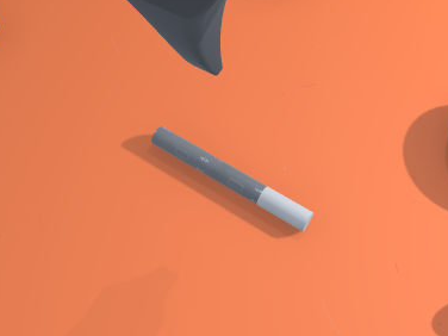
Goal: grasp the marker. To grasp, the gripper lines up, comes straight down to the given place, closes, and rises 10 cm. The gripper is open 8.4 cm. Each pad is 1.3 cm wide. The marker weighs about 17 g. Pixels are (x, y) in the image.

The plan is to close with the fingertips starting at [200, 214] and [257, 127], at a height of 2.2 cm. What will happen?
The fingers miss it, and close on air.
